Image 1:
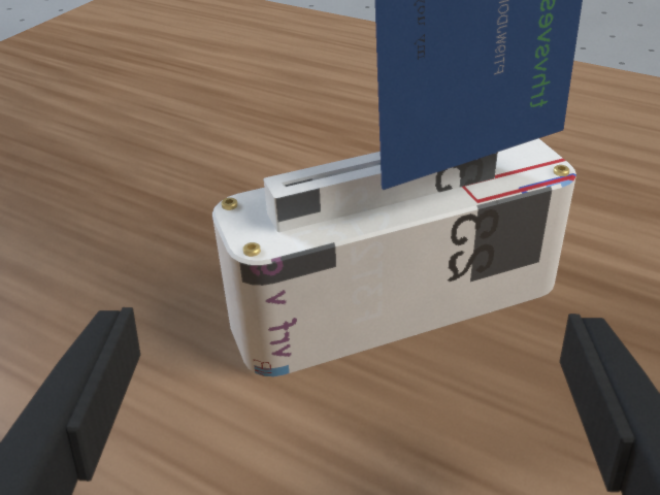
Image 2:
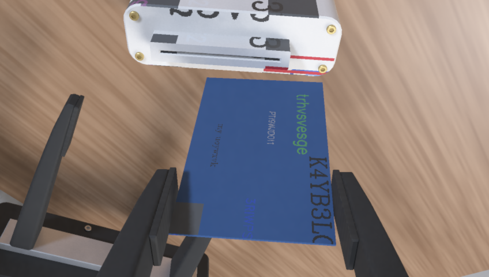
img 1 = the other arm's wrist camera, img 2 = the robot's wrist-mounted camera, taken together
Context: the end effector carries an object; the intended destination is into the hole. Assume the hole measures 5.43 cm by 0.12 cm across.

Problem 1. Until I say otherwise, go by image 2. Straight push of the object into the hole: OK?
No. Tilt the object's tail end 3° right, pivoting on its leading end. Turn it 4° clockwise, as seen from its tail end. Shift the object 21.0 mm left and 10.5 mm toward the camera. Then slide it straight in.
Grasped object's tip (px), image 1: (475, 158)
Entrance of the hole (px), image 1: (384, 161)
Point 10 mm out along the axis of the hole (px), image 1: (384, 127)
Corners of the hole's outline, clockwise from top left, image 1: (288, 182), (471, 139), (473, 141), (289, 184)
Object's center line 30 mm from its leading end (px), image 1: (482, 49)
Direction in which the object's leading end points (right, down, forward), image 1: [0.07, 0.76, 0.64]
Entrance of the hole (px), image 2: (220, 56)
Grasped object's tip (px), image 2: (264, 80)
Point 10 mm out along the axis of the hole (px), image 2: (218, 68)
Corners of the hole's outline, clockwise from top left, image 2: (162, 51), (277, 59), (277, 61), (162, 53)
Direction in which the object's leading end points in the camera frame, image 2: [0.08, -0.69, 0.72]
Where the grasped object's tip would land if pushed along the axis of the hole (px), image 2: (264, 78)
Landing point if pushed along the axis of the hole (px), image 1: (475, 163)
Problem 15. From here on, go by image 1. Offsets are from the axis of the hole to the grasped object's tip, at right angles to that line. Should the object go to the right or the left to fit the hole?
It should go to the left.
